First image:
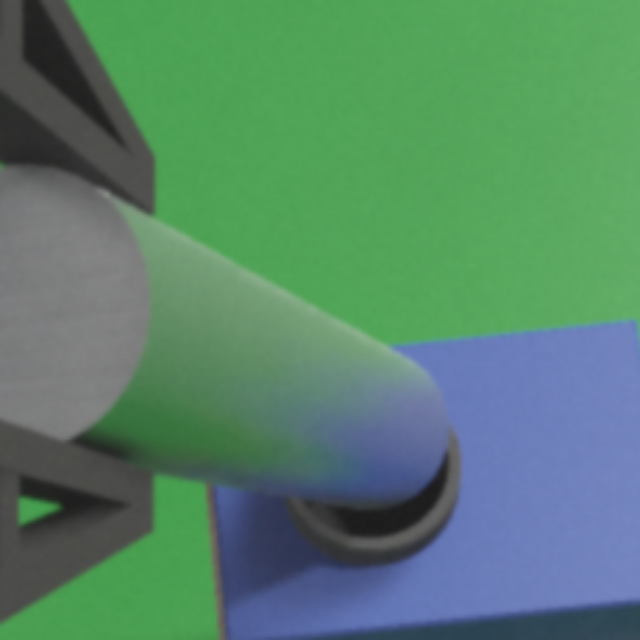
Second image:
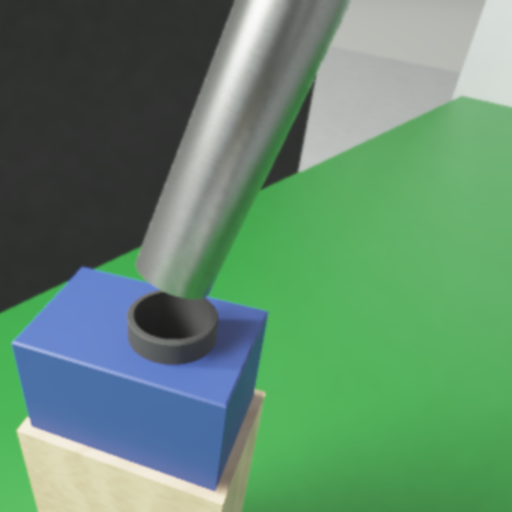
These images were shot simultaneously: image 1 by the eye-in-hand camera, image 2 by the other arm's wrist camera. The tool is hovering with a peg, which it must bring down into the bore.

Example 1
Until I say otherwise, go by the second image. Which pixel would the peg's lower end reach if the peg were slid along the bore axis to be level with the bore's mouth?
(172, 314)
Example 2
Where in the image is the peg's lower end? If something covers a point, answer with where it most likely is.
(173, 276)
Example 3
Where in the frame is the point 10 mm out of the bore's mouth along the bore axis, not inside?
(173, 283)
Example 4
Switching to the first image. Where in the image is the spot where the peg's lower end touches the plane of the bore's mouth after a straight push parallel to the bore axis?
(370, 462)
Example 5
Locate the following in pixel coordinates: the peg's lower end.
(370, 430)
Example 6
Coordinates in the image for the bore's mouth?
(370, 463)
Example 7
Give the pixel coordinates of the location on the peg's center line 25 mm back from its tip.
(316, 411)
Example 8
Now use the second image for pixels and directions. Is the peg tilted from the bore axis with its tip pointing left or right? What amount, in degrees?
20° left
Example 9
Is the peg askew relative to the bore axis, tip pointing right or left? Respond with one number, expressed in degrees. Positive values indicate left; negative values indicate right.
20
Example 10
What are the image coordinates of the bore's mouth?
(172, 314)
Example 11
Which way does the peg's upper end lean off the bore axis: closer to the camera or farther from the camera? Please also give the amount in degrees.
8° farther
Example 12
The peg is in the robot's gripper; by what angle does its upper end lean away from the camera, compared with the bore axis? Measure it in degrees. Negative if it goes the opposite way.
8
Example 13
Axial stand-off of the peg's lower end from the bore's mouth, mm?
12 mm
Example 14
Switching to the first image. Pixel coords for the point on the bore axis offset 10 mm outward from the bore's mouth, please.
(371, 437)
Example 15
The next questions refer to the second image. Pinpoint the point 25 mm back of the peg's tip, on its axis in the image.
(213, 182)
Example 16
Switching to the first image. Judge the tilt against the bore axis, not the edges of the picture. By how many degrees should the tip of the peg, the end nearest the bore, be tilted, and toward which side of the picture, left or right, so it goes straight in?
14° to the left
